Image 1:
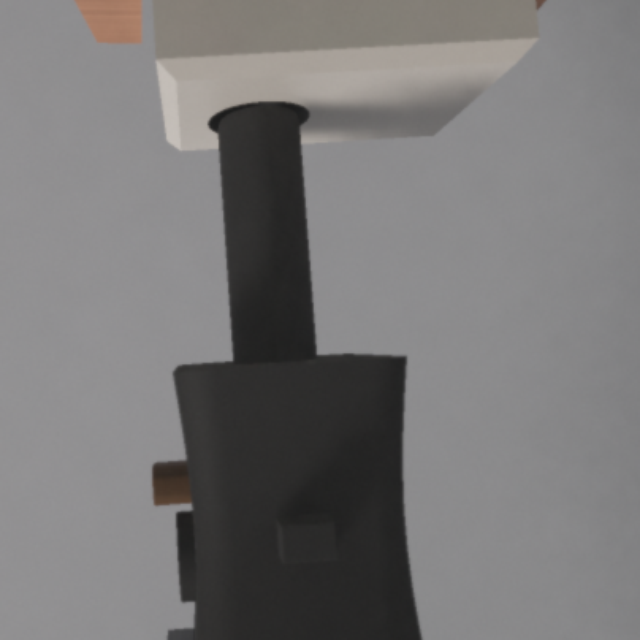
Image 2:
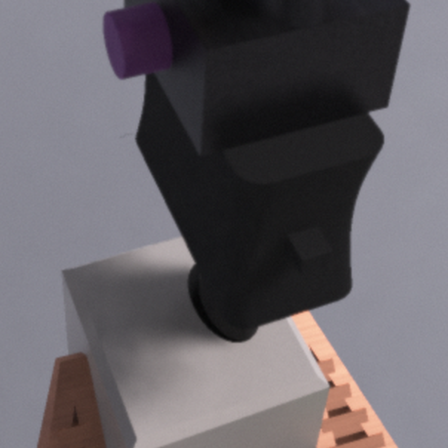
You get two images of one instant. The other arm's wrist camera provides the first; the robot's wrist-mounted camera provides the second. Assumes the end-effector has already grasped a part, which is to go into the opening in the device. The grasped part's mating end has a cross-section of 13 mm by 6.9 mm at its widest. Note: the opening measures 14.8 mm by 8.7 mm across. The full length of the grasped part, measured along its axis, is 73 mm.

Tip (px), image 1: x=257, y=121
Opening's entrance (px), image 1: x=258, y=120
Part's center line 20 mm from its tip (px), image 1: x=274, y=360
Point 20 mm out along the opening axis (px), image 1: x=275, y=356
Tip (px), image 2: x=227, y=303
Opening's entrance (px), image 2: x=223, y=298
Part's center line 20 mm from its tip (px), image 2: x=236, y=205
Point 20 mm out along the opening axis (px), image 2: x=231, y=200
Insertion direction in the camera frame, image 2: [-0.05, 0.75, 0.66]
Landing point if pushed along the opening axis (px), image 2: x=227, y=305
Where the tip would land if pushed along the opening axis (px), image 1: x=257, y=117
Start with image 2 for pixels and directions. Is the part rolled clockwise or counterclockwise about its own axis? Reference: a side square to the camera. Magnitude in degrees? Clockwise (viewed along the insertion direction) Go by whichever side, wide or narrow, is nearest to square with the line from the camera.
27° counterclockwise
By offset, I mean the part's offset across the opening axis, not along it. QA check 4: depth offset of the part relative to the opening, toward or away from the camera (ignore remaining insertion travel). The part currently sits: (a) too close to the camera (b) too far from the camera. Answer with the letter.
a
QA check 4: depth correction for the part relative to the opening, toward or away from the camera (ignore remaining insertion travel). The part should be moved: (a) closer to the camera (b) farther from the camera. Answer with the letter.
b
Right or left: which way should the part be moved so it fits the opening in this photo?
left
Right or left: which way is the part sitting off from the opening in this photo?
right
